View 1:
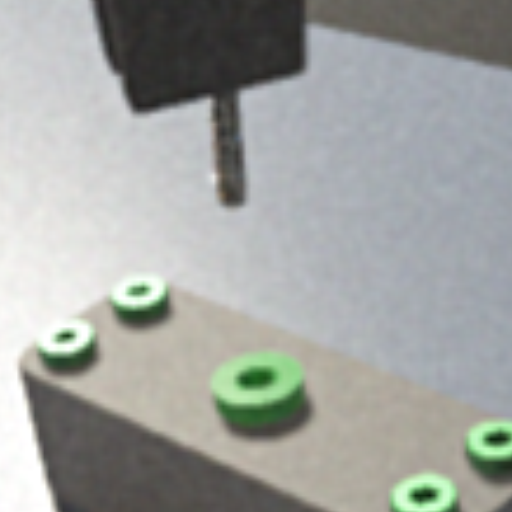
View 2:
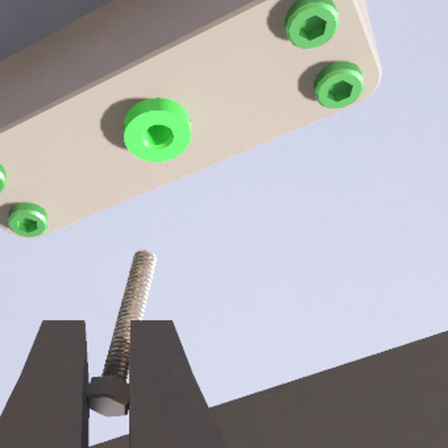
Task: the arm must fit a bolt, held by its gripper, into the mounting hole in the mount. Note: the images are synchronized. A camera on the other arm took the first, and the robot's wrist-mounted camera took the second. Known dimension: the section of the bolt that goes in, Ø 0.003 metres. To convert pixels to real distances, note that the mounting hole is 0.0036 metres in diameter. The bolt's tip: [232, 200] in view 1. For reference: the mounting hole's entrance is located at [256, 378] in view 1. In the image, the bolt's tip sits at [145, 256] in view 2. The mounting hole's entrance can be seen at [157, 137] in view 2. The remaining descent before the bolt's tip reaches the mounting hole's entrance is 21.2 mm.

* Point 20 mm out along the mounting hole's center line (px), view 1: [229, 202]
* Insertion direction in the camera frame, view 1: [0.03, 0.79, 0.62]
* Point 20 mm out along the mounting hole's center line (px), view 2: [161, 249]
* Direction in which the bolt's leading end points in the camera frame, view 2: [0.21, -0.85, 0.48]
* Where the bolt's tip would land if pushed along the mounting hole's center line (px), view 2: [143, 136]
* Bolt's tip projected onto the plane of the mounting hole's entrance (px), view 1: [261, 388]
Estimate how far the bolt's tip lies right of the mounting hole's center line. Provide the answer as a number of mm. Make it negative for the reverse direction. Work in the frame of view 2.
-2
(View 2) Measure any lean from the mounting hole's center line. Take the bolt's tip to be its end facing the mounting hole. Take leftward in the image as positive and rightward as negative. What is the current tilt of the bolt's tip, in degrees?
-12°
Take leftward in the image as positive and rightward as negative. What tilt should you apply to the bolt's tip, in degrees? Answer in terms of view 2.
12°
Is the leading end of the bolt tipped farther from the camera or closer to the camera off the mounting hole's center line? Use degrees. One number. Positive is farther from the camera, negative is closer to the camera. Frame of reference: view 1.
+12
